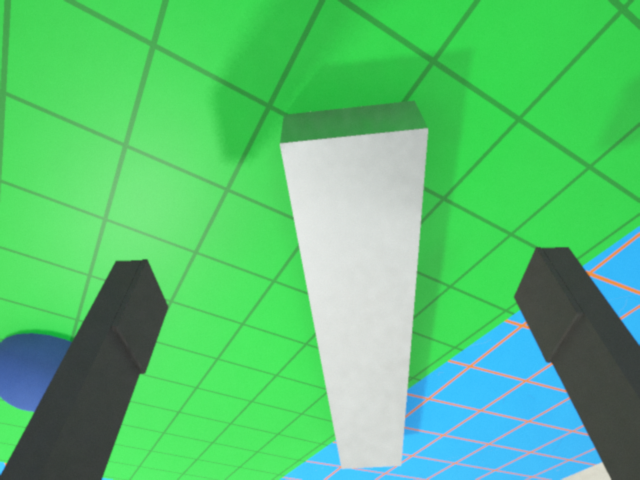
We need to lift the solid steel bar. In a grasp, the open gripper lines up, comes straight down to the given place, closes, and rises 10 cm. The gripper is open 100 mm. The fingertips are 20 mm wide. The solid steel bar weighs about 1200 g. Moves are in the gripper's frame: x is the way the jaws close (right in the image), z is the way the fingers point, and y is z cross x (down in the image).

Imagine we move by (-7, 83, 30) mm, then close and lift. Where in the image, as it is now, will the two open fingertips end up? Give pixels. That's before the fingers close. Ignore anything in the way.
(215, 356) and (427, 350)

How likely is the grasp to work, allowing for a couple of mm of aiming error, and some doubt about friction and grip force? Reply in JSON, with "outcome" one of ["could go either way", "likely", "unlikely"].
{"outcome": "likely"}
